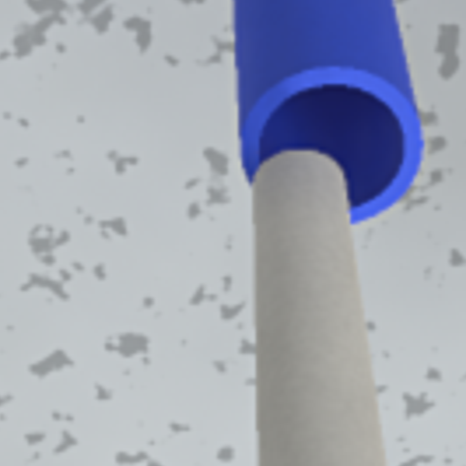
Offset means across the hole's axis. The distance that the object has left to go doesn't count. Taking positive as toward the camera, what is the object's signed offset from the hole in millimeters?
-3 mm
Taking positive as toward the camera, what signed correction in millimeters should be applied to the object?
+3 mm
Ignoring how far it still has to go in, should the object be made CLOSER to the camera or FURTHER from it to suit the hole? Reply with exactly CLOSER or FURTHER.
CLOSER
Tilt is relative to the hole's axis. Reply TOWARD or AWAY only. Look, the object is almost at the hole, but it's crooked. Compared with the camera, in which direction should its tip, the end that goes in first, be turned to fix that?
AWAY
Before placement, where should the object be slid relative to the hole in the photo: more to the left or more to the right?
It should be slid more to the right.
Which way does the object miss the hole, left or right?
left
